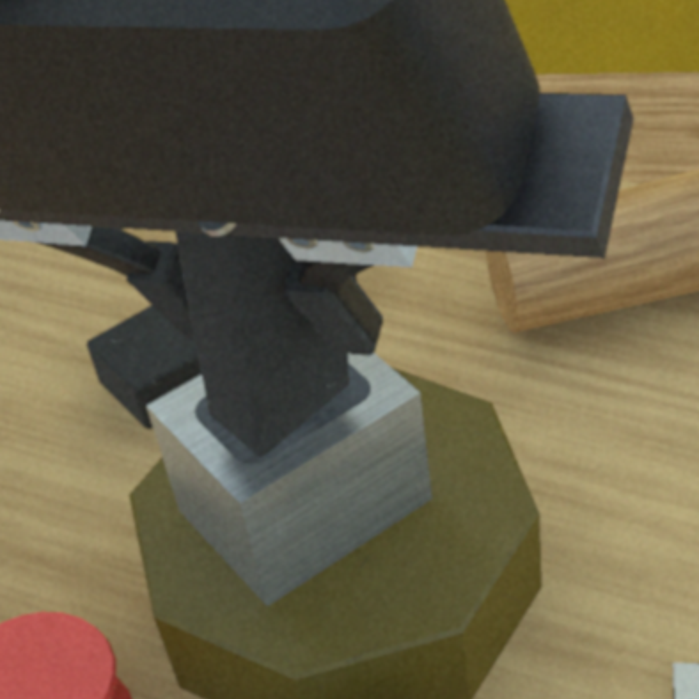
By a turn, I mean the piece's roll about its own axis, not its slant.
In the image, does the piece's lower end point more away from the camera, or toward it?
away

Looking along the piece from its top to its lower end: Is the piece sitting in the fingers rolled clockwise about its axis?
yes

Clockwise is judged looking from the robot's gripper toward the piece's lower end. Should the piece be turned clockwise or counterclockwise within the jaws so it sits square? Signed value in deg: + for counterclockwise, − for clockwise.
27
